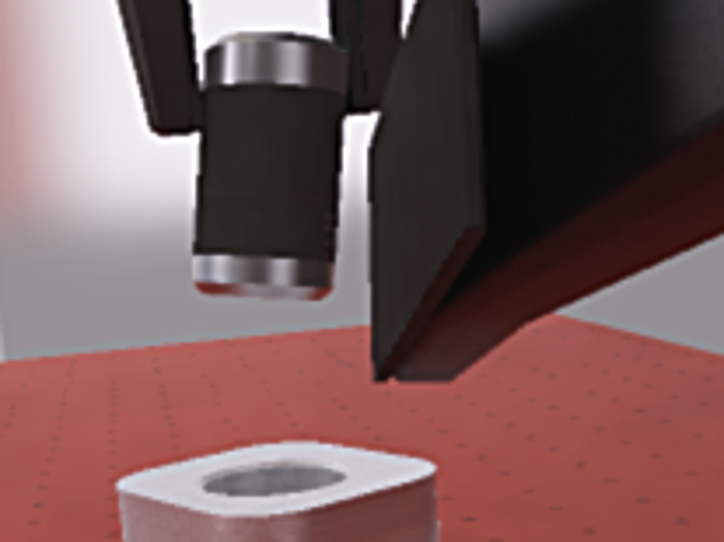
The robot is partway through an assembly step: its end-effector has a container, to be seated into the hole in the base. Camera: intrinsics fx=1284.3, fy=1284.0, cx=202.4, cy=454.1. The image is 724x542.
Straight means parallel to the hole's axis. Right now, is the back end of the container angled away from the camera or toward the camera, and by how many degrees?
Away from the camera, 5 degrees
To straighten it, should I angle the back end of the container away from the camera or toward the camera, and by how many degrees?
Toward the camera, 5 degrees
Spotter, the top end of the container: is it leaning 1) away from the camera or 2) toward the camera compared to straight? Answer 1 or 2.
1
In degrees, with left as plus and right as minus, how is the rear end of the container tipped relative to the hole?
-8°
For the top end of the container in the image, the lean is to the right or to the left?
right
